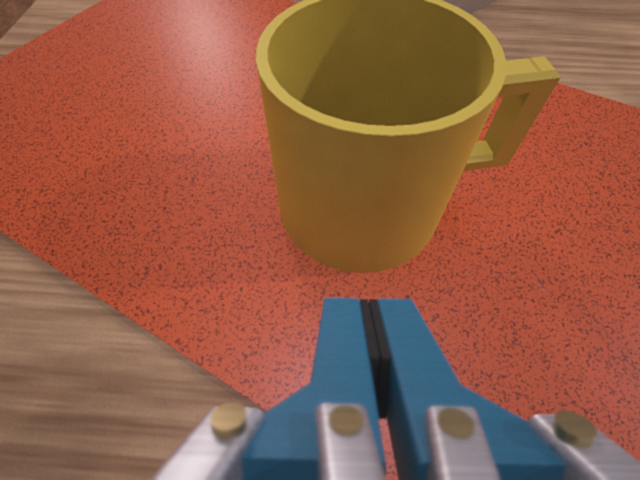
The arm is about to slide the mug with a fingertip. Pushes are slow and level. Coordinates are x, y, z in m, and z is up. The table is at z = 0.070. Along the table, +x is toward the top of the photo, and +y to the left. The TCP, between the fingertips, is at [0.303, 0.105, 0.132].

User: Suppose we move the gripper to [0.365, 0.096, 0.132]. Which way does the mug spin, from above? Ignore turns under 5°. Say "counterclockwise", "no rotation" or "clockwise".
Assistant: no rotation

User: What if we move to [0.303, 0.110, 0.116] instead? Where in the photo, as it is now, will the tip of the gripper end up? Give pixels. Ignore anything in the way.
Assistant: [344, 345]

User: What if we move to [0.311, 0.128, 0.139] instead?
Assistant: [266, 277]

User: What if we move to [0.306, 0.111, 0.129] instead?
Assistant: [340, 317]

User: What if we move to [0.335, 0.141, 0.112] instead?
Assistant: [243, 248]

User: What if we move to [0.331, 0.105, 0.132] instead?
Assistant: [359, 225]

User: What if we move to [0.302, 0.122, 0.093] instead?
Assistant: [301, 370]

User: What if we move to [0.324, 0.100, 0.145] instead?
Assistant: [389, 218]
